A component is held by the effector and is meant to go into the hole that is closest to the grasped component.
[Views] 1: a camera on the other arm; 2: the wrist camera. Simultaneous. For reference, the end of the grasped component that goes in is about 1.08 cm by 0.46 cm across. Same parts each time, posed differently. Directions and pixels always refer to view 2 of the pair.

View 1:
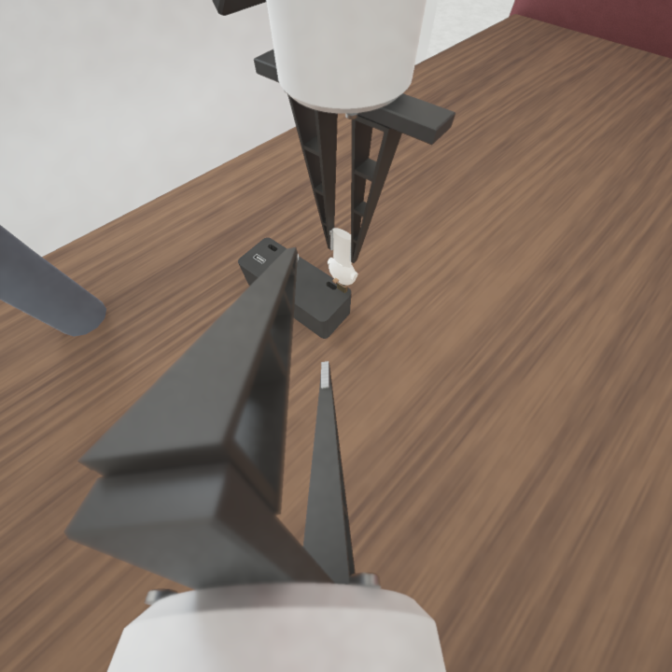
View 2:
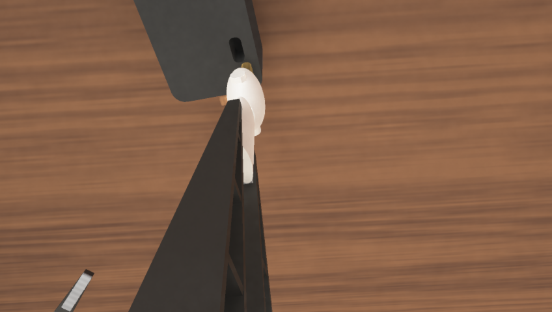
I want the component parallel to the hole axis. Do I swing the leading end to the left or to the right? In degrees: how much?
0 degrees
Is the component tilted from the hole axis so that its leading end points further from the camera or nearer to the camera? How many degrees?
0 degrees
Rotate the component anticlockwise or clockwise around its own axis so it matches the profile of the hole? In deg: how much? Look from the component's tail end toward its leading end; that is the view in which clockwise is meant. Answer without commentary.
0 degrees
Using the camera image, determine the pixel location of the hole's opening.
[237, 50]
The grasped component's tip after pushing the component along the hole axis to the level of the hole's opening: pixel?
[248, 71]
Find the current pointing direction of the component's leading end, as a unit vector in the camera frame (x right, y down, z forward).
[-0.03, -0.62, 0.78]

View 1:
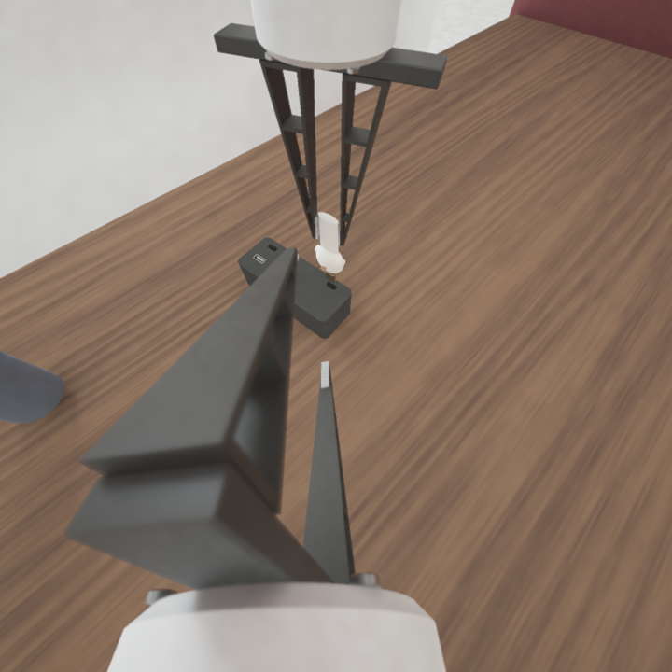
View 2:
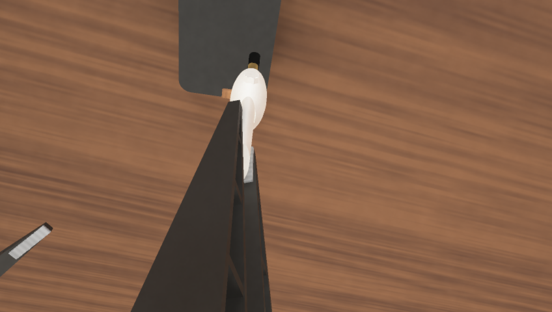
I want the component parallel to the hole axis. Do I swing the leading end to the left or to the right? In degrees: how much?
0 degrees
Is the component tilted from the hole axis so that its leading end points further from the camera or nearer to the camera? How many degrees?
0 degrees
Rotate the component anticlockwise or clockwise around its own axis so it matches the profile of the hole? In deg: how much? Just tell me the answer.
0 degrees
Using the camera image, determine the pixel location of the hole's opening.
[253, 63]
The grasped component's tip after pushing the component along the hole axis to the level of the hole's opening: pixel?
[253, 63]
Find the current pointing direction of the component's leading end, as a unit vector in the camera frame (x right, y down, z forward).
[0.01, -0.62, 0.79]

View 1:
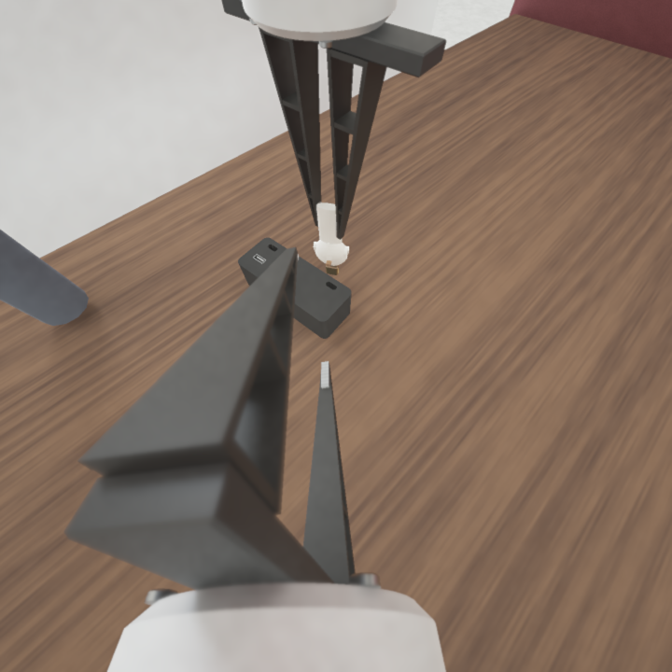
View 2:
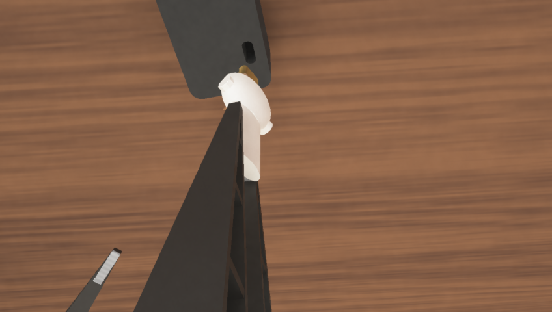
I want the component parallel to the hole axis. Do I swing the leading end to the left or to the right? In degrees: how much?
0 degrees
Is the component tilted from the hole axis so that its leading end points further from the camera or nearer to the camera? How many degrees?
1 degree further
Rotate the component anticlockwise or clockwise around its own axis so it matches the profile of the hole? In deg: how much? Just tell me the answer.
25 degrees clockwise
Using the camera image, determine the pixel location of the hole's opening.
[249, 52]
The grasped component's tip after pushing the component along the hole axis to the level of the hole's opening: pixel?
[249, 56]
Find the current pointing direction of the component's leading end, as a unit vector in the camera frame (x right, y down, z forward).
[-0.02, -0.61, 0.79]

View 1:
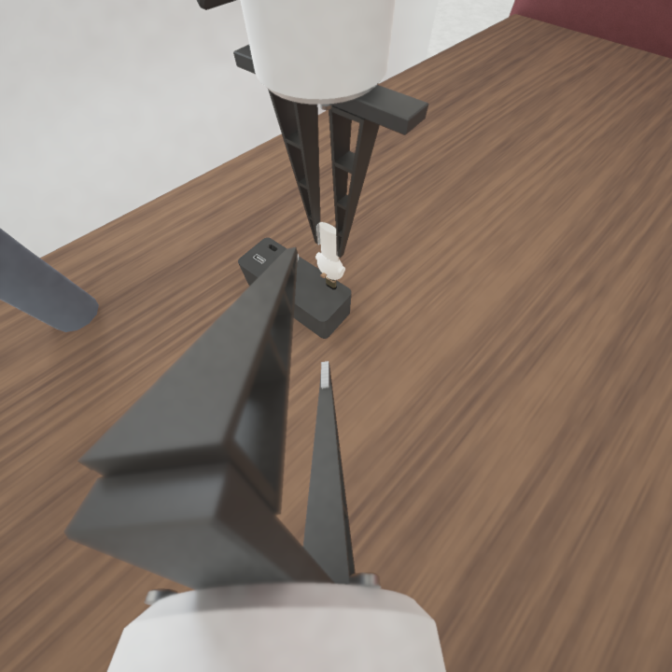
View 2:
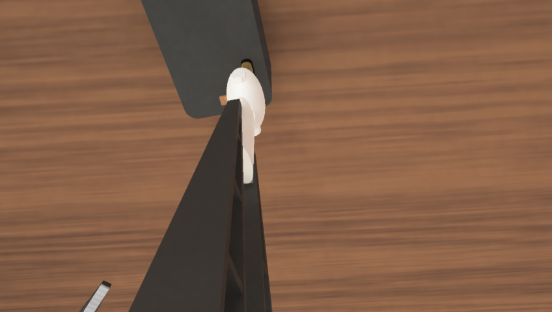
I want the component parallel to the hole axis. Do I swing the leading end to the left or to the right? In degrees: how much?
0 degrees
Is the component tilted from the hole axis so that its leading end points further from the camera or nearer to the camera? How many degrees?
0 degrees
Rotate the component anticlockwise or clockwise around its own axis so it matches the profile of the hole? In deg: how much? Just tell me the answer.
0 degrees
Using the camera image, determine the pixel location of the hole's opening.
[248, 70]
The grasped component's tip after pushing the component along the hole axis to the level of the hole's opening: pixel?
[248, 70]
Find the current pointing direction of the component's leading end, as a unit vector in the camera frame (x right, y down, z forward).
[-0.02, -0.62, 0.78]

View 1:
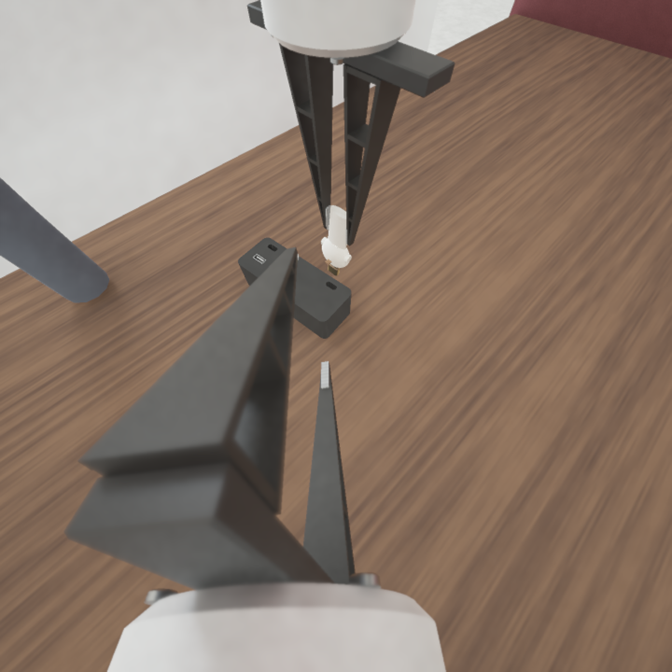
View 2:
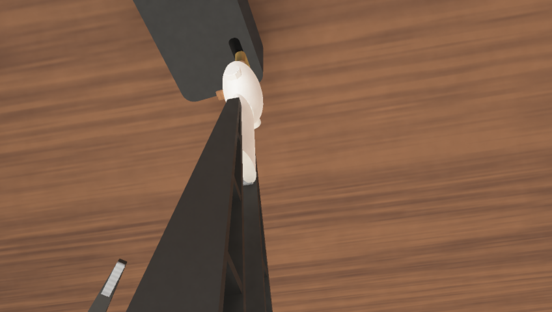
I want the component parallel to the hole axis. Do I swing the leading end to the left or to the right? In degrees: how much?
3 degrees right
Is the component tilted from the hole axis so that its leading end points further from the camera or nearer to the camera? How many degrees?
5 degrees nearer
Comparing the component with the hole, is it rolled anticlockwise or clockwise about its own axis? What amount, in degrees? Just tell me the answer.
2 degrees clockwise
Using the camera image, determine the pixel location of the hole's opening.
[236, 49]
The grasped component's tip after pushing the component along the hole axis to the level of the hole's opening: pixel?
[244, 47]
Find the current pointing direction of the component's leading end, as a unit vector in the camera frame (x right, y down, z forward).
[-0.07, -0.70, 0.71]
